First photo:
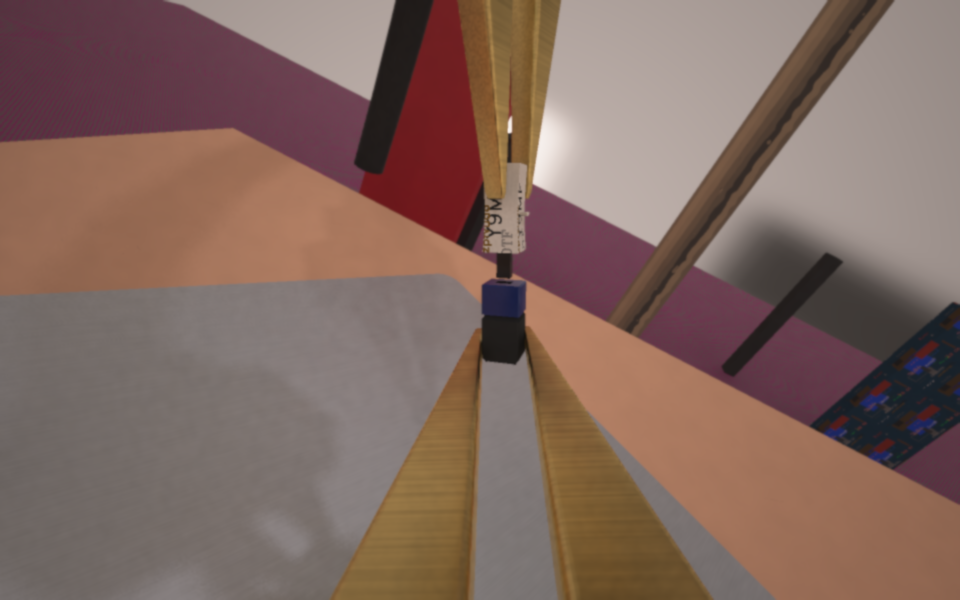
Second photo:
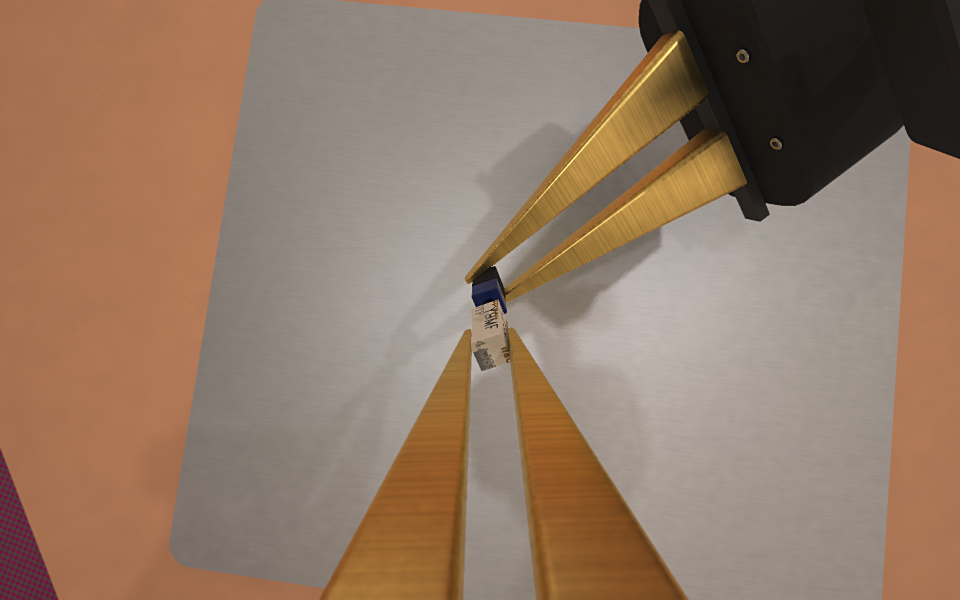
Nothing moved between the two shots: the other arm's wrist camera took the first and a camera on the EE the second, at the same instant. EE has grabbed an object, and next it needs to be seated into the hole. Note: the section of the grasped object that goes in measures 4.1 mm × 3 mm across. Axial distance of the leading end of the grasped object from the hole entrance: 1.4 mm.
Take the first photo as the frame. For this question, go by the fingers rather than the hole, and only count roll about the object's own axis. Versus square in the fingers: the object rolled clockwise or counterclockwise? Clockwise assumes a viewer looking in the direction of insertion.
counterclockwise
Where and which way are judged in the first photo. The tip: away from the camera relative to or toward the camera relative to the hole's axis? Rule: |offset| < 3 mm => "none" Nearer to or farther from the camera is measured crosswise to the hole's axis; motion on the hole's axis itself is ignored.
none
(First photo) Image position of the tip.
(504,277)
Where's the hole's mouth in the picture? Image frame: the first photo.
(504,282)
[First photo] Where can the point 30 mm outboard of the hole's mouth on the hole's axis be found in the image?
(505,176)
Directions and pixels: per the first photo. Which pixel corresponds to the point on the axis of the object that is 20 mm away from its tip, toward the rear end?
(505,208)
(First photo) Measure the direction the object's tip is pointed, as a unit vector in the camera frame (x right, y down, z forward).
[0.00, 0.97, 0.23]
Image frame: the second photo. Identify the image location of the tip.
(489,306)
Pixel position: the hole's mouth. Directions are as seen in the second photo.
(489,304)
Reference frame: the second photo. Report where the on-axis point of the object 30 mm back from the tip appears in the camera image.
(491,349)
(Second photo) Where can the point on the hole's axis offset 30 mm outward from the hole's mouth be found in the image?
(491,347)
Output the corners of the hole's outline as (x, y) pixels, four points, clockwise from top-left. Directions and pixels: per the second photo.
(482,301), (491,298), (496,308), (487,311)
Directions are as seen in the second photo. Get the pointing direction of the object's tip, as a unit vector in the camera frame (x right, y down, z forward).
[0.00, -0.42, 0.91]
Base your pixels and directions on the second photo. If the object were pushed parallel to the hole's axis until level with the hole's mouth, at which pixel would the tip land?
(489,305)
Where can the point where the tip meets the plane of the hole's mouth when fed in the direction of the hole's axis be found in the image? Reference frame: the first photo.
(504,282)
